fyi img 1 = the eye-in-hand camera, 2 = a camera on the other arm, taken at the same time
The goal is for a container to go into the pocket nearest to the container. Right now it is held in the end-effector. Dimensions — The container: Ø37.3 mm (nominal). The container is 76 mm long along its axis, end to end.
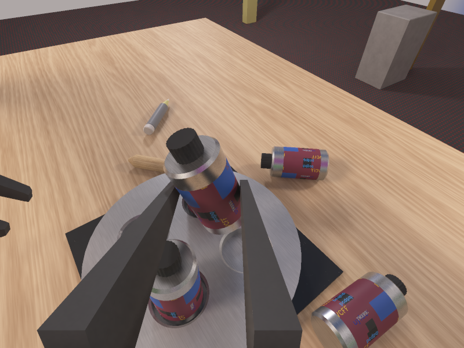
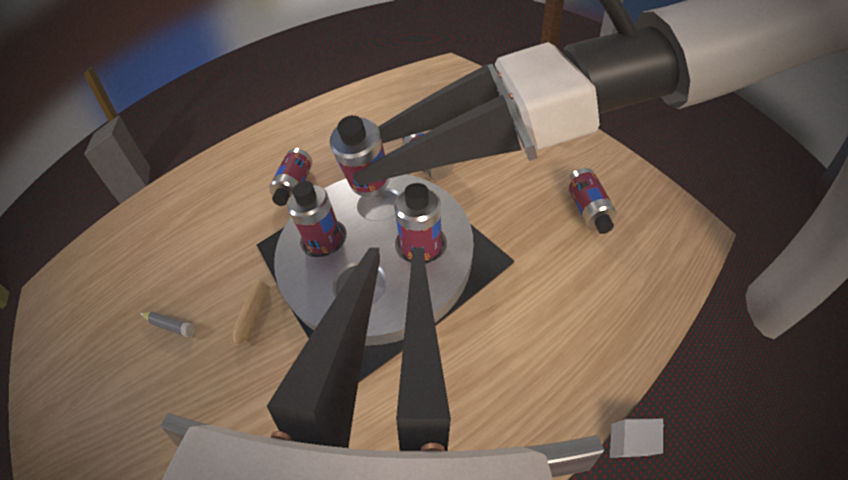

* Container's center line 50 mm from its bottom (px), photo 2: (357, 146)
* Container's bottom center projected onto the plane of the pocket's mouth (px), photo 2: (377, 215)
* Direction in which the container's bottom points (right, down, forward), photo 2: [0.04, 0.33, 0.94]

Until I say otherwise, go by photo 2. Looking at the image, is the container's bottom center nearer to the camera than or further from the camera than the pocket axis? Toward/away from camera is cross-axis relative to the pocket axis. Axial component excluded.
Nearer

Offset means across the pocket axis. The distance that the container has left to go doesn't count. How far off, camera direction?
16.3 mm too close to the camera.
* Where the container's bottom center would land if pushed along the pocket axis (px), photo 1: (226, 246)
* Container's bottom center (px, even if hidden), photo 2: (369, 178)

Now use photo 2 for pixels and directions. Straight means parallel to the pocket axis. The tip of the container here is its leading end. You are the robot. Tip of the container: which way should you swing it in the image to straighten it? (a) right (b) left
b

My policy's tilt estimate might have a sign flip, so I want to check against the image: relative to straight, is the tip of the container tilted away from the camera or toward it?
The tip is tilted away from the camera.

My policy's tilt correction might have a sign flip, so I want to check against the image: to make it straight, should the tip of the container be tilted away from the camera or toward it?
The tip should be tilted toward the camera.
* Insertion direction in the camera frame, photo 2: [0.05, 0.62, 0.79]
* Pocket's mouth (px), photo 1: (245, 247)
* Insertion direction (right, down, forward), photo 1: [0.00, 0.70, 0.71]
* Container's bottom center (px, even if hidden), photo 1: (226, 214)
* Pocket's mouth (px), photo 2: (379, 203)
